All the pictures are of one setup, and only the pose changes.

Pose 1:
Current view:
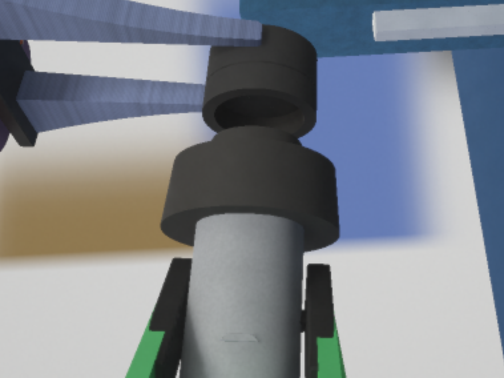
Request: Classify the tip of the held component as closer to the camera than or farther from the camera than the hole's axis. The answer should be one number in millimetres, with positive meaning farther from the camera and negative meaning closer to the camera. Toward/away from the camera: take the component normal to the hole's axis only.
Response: -6.4
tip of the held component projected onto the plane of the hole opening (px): (259, 108)
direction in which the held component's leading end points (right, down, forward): [0.02, -0.86, 0.51]

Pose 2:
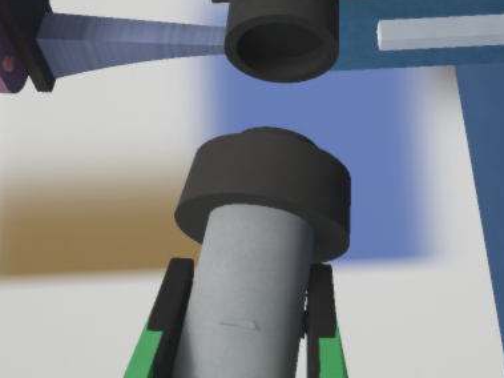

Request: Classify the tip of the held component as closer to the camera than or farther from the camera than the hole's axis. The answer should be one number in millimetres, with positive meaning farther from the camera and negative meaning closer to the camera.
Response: 11.5

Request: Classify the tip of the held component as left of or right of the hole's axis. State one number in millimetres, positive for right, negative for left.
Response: 0.5
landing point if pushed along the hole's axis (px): (281, 72)
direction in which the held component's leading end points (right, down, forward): [0.13, -0.79, 0.60]

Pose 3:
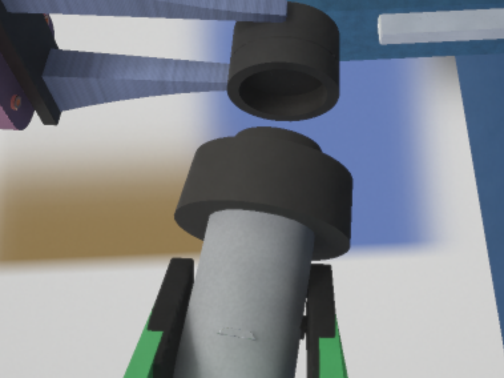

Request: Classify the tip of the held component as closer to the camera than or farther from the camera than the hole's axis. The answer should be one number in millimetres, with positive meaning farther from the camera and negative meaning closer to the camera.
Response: -3.2

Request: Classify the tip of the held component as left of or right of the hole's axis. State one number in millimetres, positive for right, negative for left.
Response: -0.6
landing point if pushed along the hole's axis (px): (281, 88)
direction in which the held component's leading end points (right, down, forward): [0.15, -0.83, 0.54]

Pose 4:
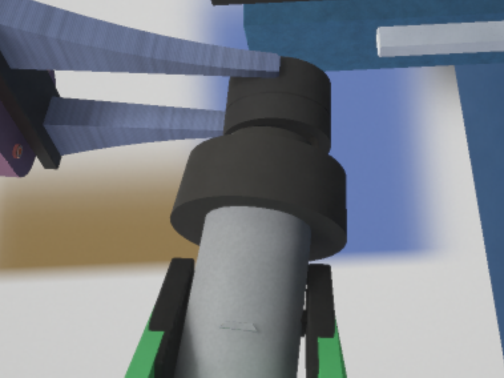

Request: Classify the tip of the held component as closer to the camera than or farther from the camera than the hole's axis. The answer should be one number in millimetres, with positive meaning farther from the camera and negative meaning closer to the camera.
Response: -16.9

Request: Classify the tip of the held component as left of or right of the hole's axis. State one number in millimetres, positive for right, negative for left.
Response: -1.7
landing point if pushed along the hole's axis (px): (272, 119)
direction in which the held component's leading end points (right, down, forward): [0.10, -0.81, 0.58]

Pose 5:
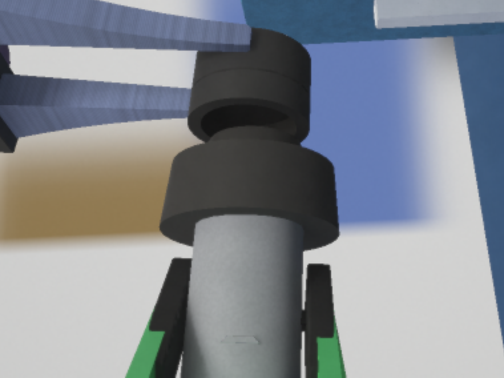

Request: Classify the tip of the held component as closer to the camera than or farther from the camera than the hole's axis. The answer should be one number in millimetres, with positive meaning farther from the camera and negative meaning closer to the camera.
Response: 2.3

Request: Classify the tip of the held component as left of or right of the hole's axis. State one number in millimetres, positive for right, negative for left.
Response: 2.3
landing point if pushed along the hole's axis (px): (256, 131)
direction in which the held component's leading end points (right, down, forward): [0.01, -0.87, 0.50]

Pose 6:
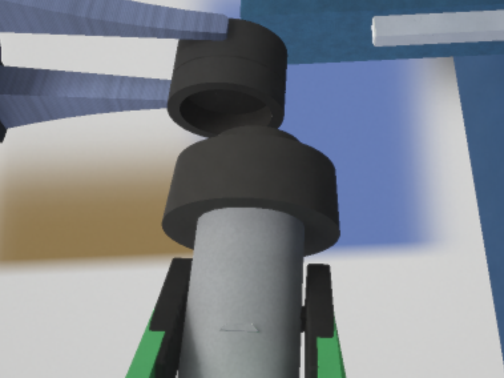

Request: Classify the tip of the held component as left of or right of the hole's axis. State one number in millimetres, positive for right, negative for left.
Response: 10.8
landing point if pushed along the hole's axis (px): (260, 116)
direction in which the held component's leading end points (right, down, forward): [0.03, -0.82, 0.58]

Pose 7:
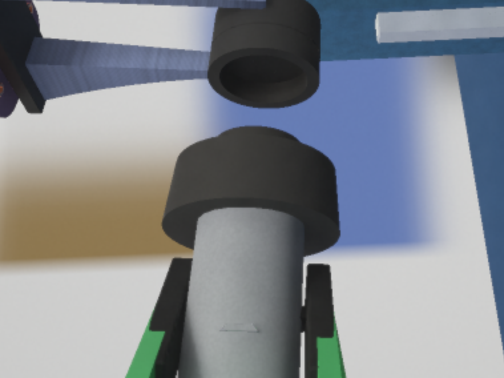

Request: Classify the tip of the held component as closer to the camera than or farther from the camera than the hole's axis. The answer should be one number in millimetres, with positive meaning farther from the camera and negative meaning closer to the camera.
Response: 0.0

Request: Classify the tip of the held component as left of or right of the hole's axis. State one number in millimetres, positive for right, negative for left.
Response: 0.0
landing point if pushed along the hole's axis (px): (263, 80)
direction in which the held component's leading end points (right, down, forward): [0.03, -0.82, 0.58]

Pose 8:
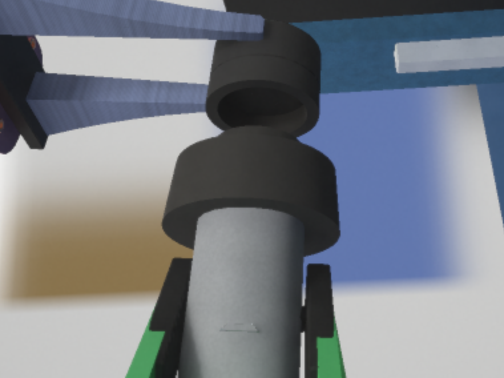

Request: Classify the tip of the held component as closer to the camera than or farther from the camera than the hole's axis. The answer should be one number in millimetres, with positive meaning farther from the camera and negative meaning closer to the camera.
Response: -2.3

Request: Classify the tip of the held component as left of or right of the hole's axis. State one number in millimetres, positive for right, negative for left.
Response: -0.3
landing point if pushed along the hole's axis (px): (261, 109)
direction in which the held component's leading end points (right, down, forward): [0.03, -0.82, 0.58]
